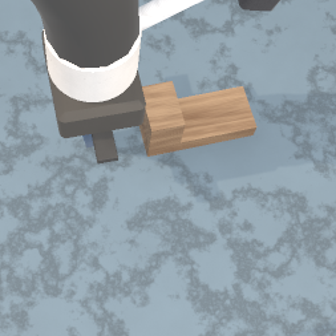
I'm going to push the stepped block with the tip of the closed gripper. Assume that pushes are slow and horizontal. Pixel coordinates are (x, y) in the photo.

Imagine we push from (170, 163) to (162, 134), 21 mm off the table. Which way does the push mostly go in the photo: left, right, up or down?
up

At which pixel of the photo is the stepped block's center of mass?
(182, 119)

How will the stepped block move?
It slides, and turns clockwise by about 15° (seen from above).
